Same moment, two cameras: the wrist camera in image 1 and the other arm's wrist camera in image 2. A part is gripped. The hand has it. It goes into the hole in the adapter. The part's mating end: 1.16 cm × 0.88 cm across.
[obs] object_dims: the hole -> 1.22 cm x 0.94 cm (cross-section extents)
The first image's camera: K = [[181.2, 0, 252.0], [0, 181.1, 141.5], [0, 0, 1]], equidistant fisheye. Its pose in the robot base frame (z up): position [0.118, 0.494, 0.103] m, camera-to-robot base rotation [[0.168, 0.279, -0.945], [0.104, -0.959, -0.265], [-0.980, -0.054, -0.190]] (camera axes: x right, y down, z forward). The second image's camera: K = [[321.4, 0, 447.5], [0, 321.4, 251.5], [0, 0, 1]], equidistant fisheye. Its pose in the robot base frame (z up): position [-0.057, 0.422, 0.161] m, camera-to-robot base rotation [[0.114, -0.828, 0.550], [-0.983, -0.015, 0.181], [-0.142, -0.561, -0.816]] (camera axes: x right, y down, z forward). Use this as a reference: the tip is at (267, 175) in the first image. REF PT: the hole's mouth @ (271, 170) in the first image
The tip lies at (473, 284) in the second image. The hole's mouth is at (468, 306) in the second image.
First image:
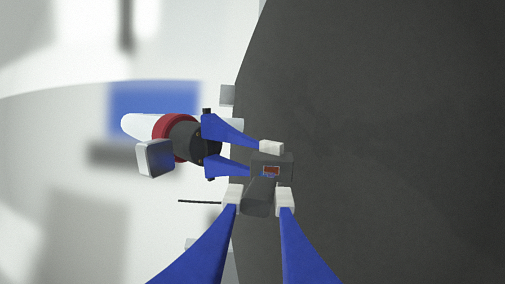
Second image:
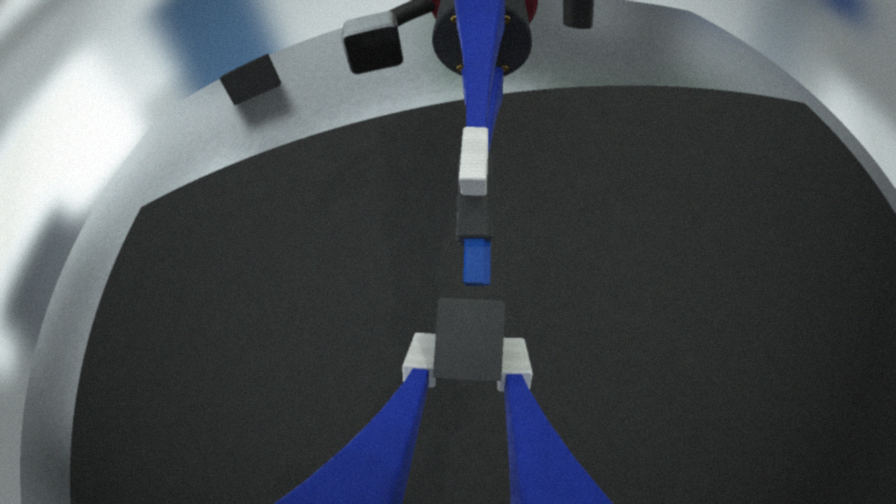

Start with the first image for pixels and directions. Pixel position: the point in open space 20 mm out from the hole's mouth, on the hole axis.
(270, 181)

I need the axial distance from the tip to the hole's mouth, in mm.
7.2

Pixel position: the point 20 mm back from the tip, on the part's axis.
(263, 187)

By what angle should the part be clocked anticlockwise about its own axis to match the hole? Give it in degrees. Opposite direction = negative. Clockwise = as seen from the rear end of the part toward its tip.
2

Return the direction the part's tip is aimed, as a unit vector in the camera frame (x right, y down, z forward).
[0.23, -0.22, 0.95]

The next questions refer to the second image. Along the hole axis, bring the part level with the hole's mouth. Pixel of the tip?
(472, 305)

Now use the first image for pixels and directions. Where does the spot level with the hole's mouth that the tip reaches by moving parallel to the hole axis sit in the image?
(268, 172)

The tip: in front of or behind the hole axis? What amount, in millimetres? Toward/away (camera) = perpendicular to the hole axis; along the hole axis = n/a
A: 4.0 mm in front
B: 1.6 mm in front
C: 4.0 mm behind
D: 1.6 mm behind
D

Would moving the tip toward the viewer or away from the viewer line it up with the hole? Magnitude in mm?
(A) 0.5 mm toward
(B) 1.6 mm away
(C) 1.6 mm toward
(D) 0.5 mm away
C

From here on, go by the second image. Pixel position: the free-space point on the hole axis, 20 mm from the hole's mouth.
(471, 251)

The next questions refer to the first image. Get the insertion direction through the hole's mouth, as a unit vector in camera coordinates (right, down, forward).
[0.13, -0.25, 0.96]

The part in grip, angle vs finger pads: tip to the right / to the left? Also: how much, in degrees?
9 degrees right

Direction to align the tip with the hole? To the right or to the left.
Right

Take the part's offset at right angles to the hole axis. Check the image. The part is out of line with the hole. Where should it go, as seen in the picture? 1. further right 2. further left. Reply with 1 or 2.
1

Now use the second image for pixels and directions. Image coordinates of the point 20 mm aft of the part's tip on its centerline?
(475, 228)
